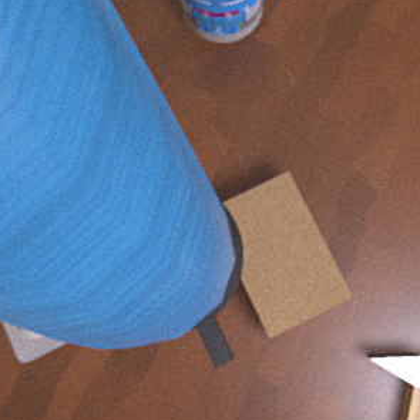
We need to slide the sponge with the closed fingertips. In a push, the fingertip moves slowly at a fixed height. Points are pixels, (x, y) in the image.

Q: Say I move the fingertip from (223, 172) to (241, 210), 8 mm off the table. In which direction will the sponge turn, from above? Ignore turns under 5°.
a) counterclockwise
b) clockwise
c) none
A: c
